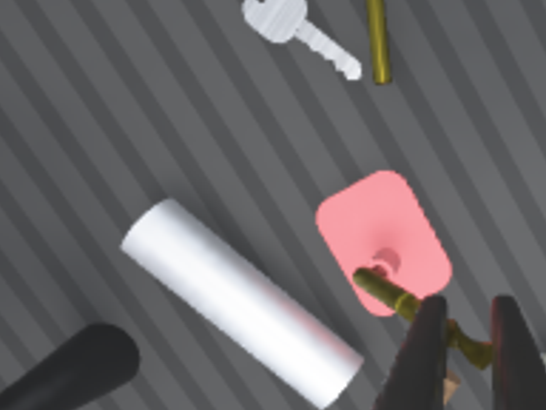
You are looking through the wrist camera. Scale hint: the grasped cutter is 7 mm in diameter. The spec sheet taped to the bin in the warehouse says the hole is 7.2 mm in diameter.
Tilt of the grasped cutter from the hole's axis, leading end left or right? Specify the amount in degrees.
32.3° left
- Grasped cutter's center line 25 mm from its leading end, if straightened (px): x=346, y=297
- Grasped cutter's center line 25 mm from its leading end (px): x=396, y=298

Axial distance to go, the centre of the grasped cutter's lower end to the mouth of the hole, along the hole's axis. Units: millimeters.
Hard to tell at this size: about 19 to 44 mm. A closer look would help.

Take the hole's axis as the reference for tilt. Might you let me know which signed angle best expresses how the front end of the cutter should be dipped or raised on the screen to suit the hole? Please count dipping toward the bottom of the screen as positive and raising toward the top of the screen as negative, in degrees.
+2.8°

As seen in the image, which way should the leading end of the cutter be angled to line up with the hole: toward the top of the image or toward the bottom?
bottom
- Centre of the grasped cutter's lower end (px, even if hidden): x=362, y=276
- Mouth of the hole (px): x=378, y=274

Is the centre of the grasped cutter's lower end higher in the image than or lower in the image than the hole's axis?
Higher

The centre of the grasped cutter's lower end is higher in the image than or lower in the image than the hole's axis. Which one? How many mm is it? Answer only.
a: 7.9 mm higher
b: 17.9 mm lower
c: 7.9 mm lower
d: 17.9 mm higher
a
